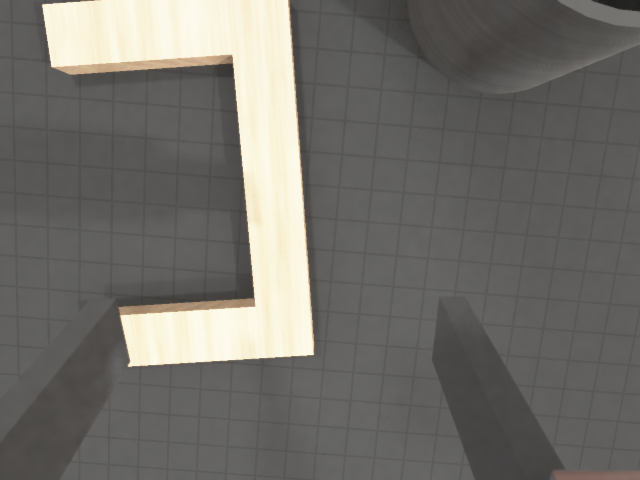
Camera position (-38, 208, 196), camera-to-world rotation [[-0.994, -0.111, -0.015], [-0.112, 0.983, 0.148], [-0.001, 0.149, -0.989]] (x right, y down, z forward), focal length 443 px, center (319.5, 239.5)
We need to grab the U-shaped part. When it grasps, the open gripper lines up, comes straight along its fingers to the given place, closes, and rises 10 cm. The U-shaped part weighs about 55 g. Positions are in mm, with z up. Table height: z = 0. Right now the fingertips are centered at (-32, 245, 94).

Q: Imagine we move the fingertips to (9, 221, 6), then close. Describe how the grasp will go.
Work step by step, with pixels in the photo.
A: Open fingertips: (121, 193) and (294, 192)
Their height above the table: 6 mm
Way in: a finger hits the U-shaped part at (303, 218).
Answer: A finger hits the U-shaped part on the way in.
